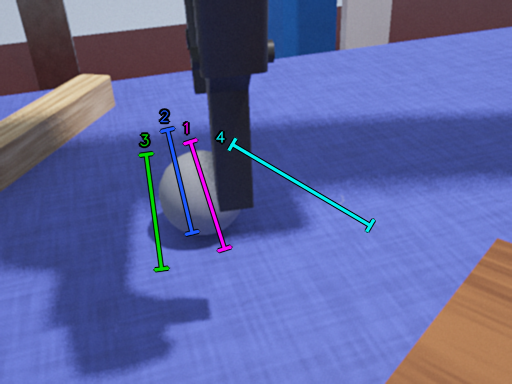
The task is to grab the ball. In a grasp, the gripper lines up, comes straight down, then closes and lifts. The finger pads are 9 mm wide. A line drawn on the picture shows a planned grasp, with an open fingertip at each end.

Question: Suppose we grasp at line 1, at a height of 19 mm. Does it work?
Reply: Yes.

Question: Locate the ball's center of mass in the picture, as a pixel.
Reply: [201, 193]
